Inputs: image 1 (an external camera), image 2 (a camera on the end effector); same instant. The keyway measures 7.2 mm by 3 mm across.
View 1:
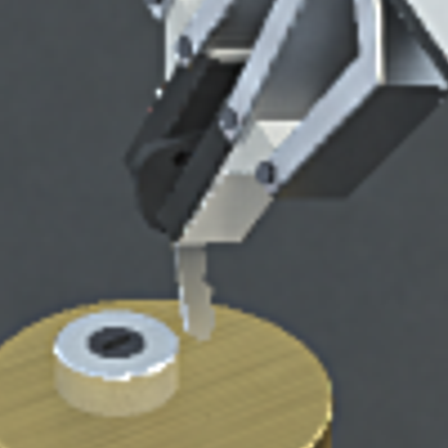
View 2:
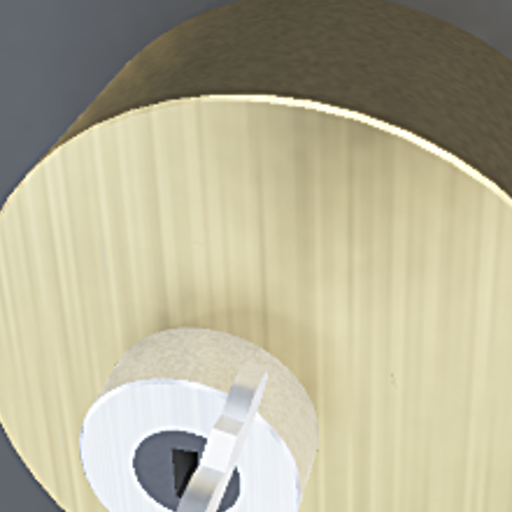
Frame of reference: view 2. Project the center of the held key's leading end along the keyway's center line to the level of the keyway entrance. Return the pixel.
(257, 369)
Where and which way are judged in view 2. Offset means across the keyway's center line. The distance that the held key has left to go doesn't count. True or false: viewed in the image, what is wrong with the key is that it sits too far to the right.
True
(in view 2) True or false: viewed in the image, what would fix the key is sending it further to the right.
False
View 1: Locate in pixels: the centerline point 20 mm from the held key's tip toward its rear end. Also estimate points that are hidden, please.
(191, 257)
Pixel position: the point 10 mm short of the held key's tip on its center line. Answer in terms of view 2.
(226, 441)
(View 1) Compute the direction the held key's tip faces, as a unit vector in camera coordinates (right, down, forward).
[0.10, 0.78, 0.61]
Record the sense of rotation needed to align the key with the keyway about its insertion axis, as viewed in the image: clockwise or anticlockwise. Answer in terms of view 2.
anticlockwise
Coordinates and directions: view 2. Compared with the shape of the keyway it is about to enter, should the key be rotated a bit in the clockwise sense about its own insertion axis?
No
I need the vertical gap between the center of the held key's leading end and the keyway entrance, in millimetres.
0.3
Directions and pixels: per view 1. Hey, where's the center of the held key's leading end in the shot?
(202, 337)
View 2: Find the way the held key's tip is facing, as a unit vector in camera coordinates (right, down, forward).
[0.31, -0.56, 0.77]
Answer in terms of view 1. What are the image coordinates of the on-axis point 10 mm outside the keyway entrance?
(116, 302)
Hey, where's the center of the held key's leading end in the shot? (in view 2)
(256, 371)
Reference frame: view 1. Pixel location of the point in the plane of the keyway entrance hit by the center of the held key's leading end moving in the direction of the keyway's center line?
(202, 338)
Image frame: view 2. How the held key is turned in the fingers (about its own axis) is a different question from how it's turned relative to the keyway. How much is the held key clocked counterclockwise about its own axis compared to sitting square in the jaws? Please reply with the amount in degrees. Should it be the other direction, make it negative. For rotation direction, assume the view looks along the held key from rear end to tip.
-2
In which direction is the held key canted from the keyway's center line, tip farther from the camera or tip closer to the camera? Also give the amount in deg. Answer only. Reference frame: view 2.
7 degrees closer
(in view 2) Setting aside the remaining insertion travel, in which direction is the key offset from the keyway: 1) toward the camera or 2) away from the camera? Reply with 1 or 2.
1
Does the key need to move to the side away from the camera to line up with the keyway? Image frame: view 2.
Yes
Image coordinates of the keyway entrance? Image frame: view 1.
(116, 342)
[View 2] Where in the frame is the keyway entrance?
(186, 474)
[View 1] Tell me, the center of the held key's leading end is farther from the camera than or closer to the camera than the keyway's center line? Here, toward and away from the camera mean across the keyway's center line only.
Farther
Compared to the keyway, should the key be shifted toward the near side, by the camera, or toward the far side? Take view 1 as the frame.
Toward the near side, 1.8 mm.
